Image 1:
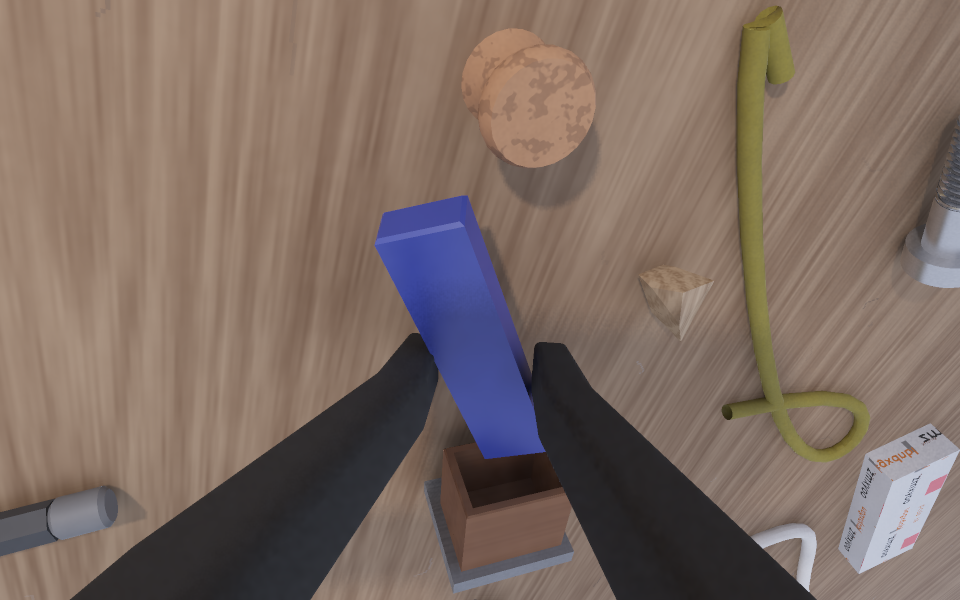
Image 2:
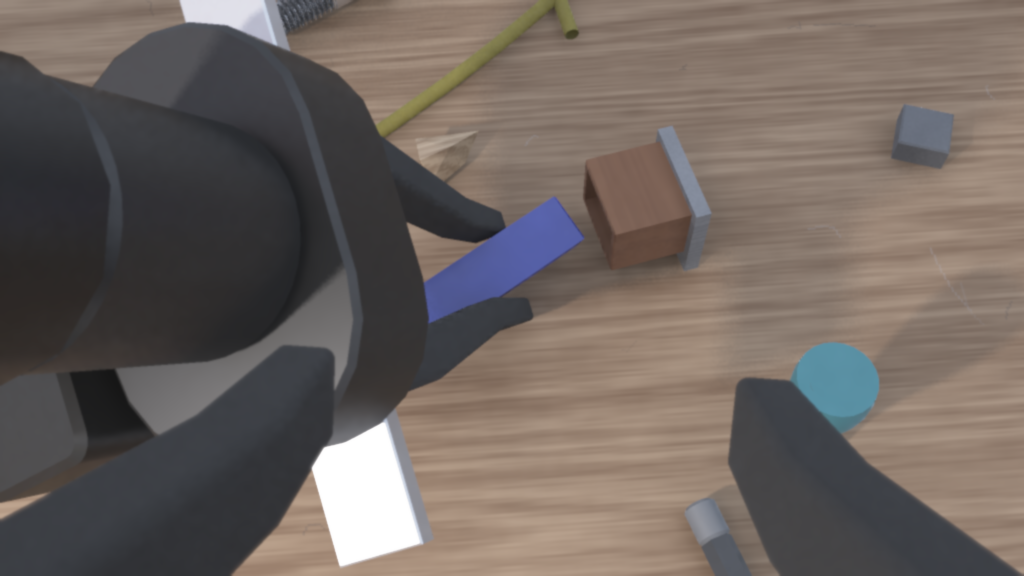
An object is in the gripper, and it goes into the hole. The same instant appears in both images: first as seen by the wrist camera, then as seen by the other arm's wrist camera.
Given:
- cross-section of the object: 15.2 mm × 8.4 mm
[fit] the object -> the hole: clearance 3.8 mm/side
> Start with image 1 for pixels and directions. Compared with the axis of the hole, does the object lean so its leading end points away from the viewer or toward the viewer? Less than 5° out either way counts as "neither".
away

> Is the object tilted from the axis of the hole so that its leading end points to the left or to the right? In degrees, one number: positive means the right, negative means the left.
19

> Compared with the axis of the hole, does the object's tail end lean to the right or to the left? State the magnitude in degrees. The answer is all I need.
19° left

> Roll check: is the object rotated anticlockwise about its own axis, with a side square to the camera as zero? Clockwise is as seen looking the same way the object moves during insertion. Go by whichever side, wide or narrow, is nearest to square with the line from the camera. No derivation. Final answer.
no

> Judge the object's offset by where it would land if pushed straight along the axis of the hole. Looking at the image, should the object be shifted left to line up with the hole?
Yes

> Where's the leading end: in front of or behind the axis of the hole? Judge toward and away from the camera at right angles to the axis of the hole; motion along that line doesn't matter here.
behind

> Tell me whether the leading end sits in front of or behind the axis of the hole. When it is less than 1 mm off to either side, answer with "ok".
behind

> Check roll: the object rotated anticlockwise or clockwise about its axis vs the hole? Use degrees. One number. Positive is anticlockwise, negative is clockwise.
-21
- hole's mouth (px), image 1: (508, 469)
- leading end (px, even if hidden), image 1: (517, 441)
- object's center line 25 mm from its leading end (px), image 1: (488, 375)
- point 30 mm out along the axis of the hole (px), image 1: (522, 381)
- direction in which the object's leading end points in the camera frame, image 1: [0.28, 0.70, 0.66]
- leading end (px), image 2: (567, 220)
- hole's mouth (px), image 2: (597, 215)
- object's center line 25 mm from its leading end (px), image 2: (499, 265)
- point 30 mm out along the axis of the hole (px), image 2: (499, 240)
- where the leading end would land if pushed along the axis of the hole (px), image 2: (595, 212)
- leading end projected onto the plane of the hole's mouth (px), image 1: (513, 464)

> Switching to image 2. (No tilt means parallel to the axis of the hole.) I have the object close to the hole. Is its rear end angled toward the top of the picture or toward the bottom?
Bottom
